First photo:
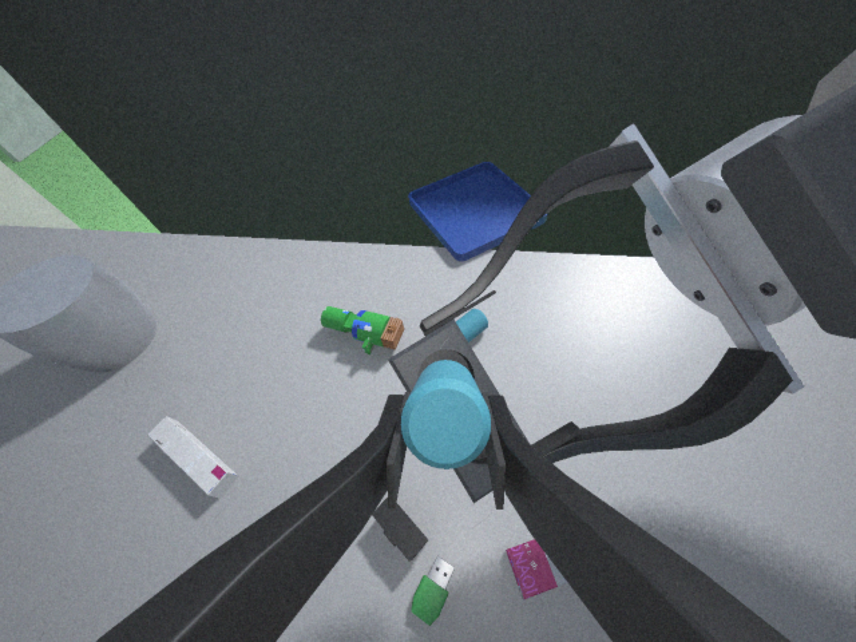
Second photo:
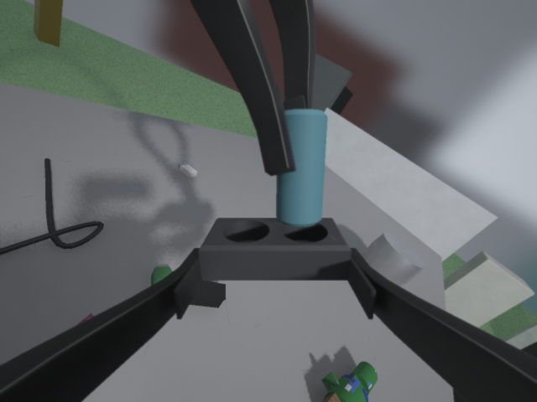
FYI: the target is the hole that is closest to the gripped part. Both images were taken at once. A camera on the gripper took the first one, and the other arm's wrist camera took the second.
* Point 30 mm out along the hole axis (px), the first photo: [456, 388]
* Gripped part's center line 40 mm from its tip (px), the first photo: [445, 418]
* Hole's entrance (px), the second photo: [304, 230]
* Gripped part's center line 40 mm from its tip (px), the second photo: [301, 129]
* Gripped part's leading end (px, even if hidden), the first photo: [445, 388]
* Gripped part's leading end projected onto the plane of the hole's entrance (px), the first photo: [444, 387]

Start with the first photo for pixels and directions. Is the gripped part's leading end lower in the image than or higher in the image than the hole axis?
Lower
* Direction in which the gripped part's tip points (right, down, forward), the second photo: [-0.01, 0.97, 0.23]

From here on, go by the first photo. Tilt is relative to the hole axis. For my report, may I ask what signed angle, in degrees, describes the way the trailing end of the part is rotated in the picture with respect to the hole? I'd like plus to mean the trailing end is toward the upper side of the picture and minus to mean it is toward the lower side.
-3°

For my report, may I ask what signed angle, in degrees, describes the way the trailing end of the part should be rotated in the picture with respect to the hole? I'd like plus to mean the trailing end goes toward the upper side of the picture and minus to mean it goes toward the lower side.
+3°
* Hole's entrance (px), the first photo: [446, 377]
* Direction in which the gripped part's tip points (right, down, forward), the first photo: [0.02, 0.04, 1.00]
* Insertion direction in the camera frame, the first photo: [-0.07, 0.09, 0.99]
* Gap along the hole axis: 4.0 mm
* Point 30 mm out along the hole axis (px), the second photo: [307, 165]
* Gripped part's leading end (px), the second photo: [298, 220]
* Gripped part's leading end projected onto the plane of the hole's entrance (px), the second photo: [298, 228]

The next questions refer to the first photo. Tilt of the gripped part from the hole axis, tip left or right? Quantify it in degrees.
Right, 5°

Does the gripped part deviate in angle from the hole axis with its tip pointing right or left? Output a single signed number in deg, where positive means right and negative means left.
+5
